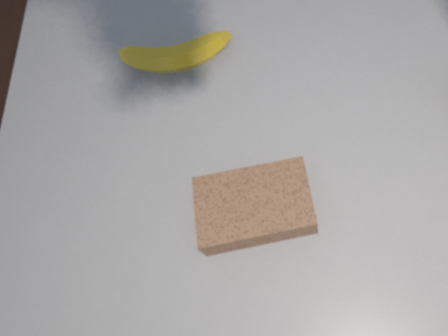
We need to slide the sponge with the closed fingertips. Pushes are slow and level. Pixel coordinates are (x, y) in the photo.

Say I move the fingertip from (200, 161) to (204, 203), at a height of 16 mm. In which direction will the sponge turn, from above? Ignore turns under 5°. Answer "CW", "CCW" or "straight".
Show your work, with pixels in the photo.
In the photo, it goes mostly down.
The center of mass is at (255, 205).
The push's line passes left of the center of mass.
Pushing down, left of the center of mass, turns it counterclockwise.
Answer: CCW
